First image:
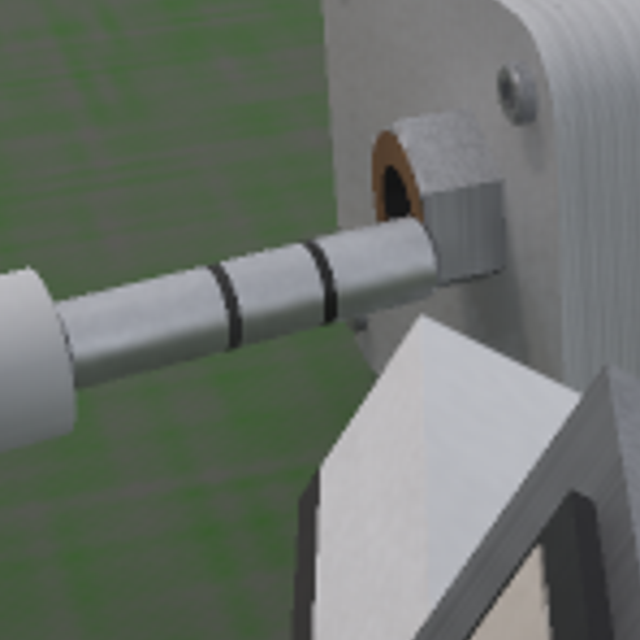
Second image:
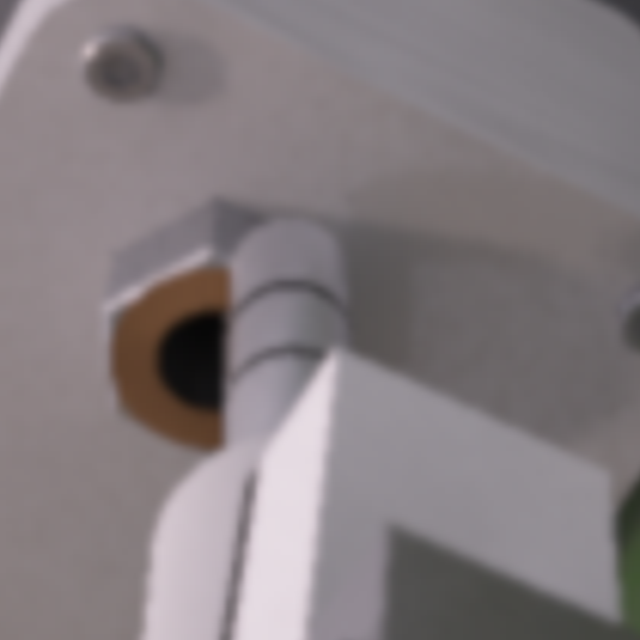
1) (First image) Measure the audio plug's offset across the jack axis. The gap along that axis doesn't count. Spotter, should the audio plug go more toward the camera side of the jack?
No
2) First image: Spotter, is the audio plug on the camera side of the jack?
Yes
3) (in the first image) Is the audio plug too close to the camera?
Yes.
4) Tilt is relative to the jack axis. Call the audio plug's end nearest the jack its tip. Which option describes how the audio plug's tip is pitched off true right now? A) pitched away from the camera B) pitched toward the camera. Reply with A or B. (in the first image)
A
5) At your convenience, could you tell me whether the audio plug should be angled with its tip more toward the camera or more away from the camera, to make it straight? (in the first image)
Toward
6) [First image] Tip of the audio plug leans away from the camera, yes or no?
Yes
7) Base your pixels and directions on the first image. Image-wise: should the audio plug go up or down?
Up
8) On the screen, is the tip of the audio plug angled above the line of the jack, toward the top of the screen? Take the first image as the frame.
Yes
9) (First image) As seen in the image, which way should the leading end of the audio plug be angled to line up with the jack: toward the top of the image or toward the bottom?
bottom
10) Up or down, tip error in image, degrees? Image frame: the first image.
Up 3°
